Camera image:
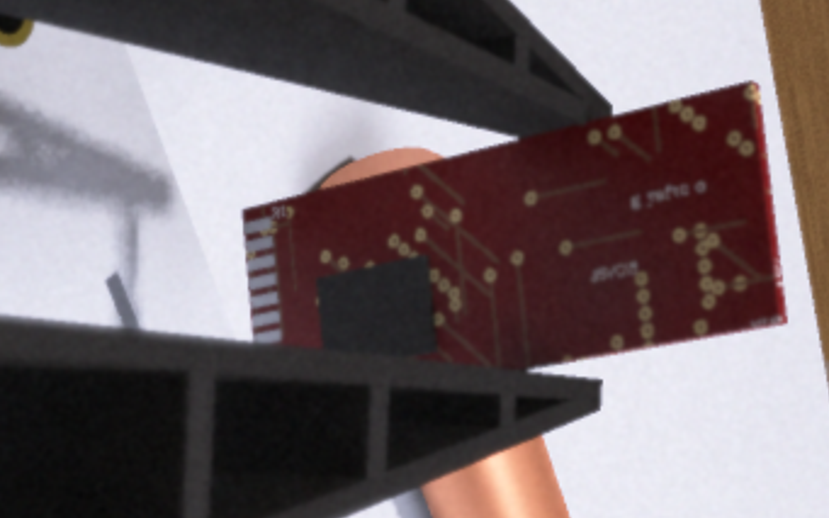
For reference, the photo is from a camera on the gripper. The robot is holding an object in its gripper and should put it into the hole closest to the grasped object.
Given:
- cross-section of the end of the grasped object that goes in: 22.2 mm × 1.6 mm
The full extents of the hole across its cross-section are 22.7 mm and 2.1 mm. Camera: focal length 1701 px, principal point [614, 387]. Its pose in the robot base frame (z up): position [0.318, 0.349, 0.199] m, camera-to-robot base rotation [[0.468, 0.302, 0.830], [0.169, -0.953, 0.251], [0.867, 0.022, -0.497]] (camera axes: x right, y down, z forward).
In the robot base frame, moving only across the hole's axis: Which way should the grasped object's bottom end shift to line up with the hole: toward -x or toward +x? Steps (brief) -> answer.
Move toward the bottom of the picture ≈ 5.9 mm, along [0.32, -0.95, 0.00]
Move further from the camera ≈ 2.6 mm, along [0.95, 0.32, 0.00]
x: 5.9 × 0.32 + 2.6 × 0.95 = 4.4 mm
Answer: +x

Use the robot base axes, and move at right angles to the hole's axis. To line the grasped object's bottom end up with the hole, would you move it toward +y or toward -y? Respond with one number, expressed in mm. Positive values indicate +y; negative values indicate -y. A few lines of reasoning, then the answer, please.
Move toward the bottom of the picture ≈ 5.9 mm, along [0.32, -0.95, 0.00]
Move further from the camera ≈ 2.6 mm, along [0.95, 0.32, 0.00]
y: 5.9 × -0.95 + 2.6 × 0.32 = -4.8 mm
Answer: -4.8

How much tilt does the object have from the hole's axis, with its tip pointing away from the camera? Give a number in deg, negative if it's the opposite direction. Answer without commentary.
-2

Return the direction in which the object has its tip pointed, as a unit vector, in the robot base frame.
[0.03, -0.17, -0.99]

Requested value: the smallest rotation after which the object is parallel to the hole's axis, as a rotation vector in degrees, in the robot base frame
[10, 2, 0]

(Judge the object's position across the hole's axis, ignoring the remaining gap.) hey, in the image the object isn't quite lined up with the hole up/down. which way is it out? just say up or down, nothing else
up

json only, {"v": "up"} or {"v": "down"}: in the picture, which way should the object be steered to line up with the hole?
{"v": "down"}

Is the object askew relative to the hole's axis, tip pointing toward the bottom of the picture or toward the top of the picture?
Down

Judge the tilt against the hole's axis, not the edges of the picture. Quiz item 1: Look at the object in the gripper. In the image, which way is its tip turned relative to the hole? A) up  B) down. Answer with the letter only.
B

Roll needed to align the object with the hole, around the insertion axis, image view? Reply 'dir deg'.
ccw 32

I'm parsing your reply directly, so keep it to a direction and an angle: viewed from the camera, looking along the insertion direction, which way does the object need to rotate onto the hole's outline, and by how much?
counterclockwise 32°

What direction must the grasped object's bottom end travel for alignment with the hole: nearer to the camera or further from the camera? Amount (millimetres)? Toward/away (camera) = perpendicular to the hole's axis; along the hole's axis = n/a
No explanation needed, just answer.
Further, 2.6 mm

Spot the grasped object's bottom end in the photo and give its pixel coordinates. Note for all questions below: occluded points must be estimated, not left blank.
[254, 312]

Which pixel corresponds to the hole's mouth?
[150, 365]

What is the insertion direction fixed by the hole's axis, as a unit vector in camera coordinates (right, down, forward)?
[-0.87, -0.02, 0.50]

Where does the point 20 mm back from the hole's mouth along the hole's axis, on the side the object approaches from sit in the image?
[287, 368]

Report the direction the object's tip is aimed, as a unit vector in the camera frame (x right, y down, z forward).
[-0.87, 0.14, 0.47]

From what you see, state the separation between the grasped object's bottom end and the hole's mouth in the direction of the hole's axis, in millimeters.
17.7 mm

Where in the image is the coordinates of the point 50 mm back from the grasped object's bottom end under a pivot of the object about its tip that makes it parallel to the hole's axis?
[669, 312]

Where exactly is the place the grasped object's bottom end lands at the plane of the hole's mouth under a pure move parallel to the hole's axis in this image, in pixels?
[133, 312]
